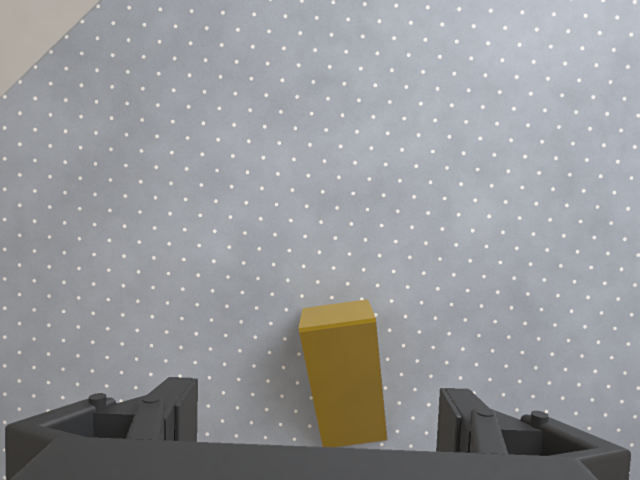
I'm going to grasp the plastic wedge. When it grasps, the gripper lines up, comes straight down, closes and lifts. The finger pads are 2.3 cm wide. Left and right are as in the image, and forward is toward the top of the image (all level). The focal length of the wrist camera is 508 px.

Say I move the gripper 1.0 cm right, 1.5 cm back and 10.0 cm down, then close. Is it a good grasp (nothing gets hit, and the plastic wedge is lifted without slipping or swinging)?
Yes
